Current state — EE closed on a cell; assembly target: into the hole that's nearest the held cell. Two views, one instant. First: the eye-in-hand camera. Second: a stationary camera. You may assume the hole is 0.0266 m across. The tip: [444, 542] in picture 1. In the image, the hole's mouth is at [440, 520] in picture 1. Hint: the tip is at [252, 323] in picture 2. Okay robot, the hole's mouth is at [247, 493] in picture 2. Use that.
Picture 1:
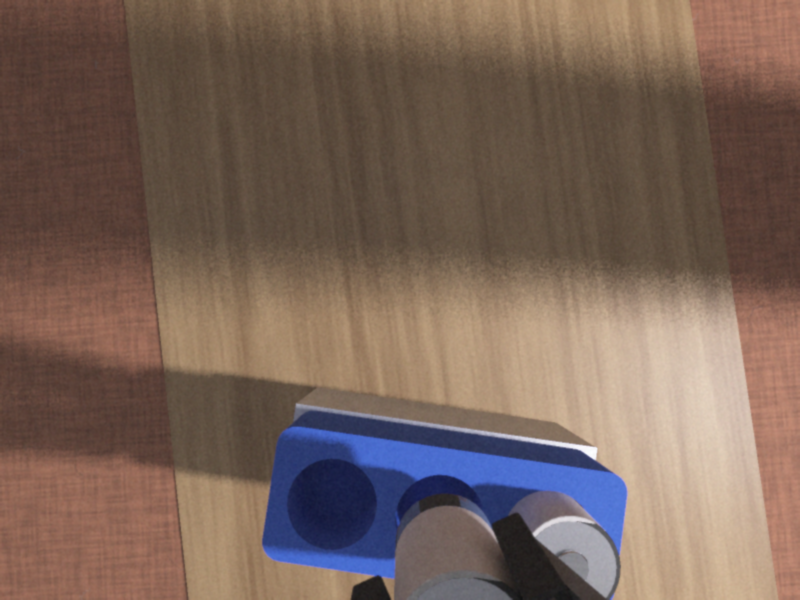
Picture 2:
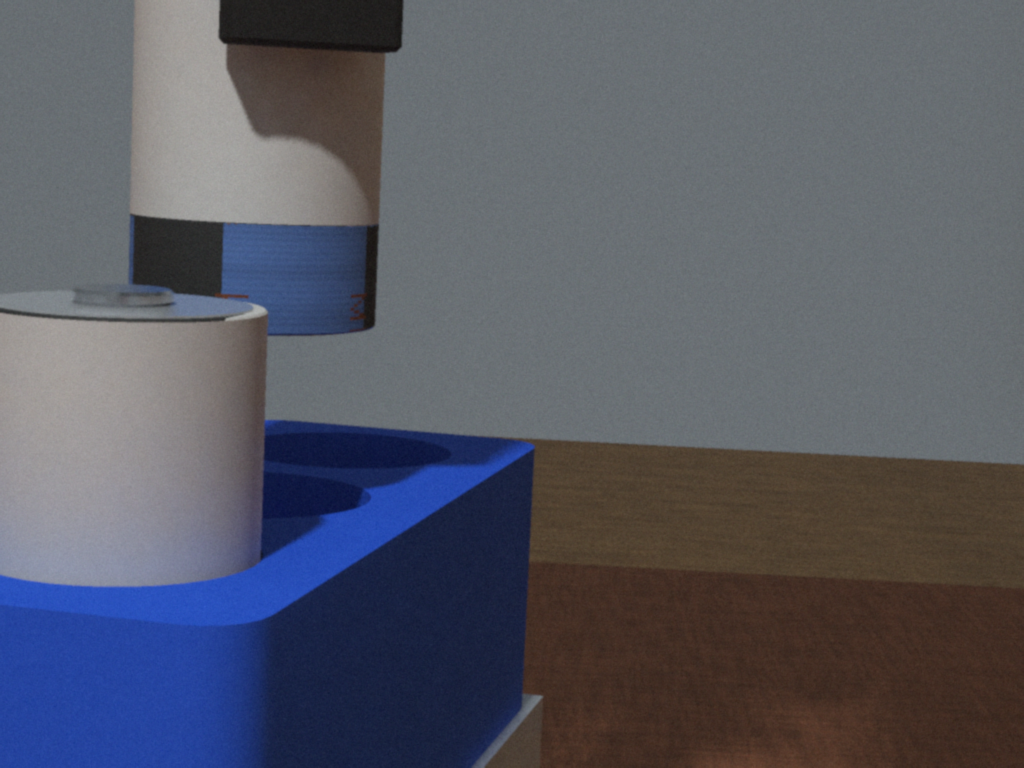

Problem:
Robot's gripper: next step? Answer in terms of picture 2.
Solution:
It's lined up and straight, so slide it straight in.
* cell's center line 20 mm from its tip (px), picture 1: [450, 574]
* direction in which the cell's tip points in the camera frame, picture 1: [0.00, 0.04, 1.00]
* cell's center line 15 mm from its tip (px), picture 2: [256, 181]
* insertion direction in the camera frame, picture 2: [-0.05, 0.99, 0.13]
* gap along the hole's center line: 18.3 mm
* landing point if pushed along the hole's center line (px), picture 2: [247, 493]
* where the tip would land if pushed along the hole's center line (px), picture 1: [440, 520]
